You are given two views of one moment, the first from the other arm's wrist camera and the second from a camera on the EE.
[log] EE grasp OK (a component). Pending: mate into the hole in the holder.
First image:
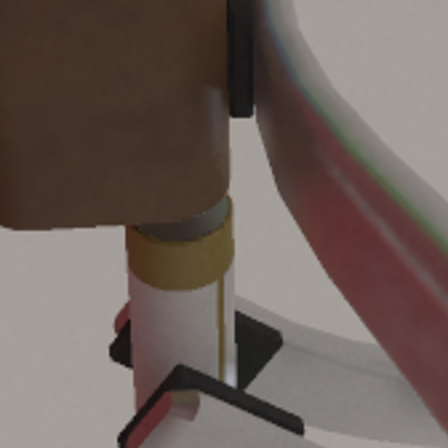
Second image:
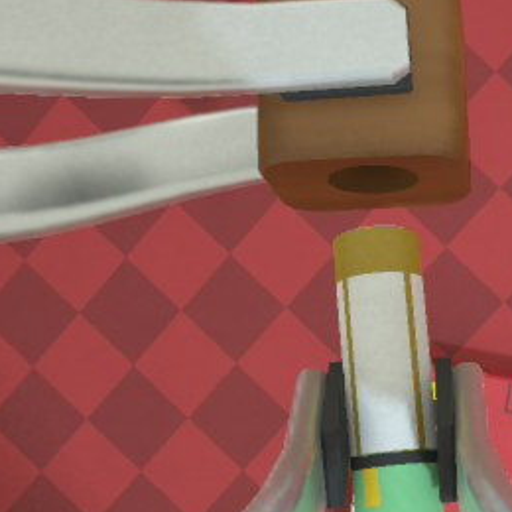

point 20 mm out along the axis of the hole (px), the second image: (378, 332)
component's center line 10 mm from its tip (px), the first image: (181, 285)

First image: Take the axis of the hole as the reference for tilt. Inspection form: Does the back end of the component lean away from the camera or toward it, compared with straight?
The back end leans 3° away from the camera.

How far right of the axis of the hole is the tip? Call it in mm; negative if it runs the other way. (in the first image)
4.8
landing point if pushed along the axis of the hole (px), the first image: (175, 127)
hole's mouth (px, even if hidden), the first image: (123, 134)
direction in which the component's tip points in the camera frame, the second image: [-0.11, -0.98, 0.17]
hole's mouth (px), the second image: (373, 179)
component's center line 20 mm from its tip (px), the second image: (389, 396)
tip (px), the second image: (375, 236)
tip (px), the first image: (178, 206)
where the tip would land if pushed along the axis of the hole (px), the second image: (373, 167)
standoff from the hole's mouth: 8.9 mm
